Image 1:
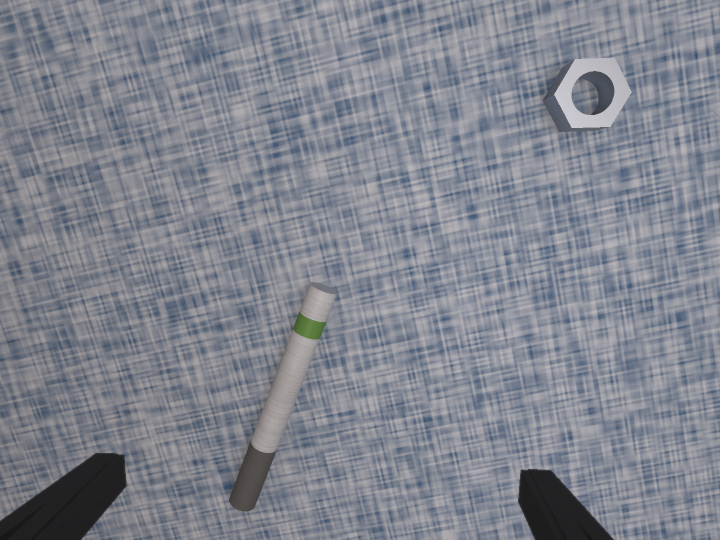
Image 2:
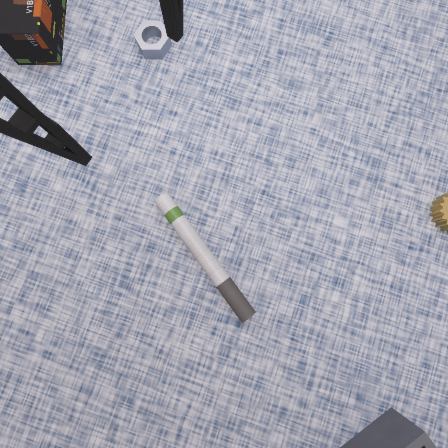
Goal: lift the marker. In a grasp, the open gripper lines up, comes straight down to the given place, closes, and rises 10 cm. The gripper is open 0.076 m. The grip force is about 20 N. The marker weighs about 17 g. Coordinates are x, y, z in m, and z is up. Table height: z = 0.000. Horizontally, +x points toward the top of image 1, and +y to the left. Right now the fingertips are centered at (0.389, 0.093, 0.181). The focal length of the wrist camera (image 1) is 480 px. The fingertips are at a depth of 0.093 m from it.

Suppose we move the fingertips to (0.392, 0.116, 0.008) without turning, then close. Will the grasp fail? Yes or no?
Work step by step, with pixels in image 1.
Open fingertips: (246, 281) and (384, 285)
Their height above the table: 0.008 m
Way in: clear.
The fingers overlap it by 0.008 m from their tips.
They only catch its edge, so the first finger pushes it aside.
Answer: Yes
